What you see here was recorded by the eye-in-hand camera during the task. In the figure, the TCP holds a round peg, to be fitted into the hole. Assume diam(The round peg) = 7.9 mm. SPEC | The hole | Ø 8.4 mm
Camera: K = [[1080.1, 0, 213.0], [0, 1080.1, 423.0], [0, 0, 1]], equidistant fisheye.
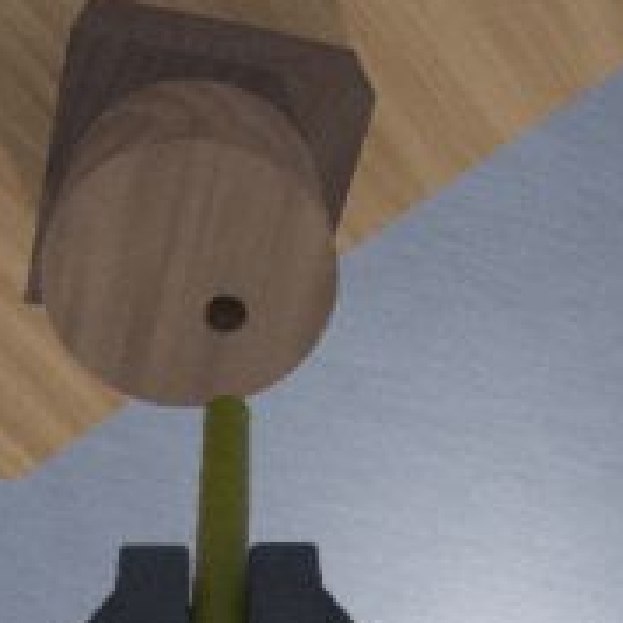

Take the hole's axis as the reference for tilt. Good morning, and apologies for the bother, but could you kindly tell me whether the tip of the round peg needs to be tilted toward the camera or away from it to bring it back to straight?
Away
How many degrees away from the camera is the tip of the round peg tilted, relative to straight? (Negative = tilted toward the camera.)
-3°
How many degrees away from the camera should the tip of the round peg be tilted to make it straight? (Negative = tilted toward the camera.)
3°
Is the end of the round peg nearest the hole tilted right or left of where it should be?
right
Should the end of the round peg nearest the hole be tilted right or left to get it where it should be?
left
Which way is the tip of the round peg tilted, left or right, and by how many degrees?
Right, 2 degrees
